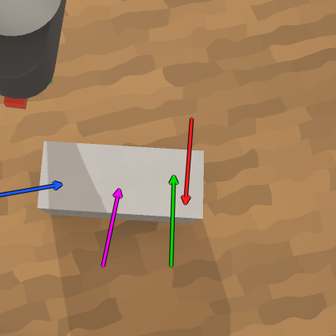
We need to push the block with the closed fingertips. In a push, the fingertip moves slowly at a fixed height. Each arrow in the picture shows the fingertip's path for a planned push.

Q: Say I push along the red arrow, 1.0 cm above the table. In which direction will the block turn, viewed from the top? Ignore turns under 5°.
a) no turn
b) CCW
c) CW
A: c
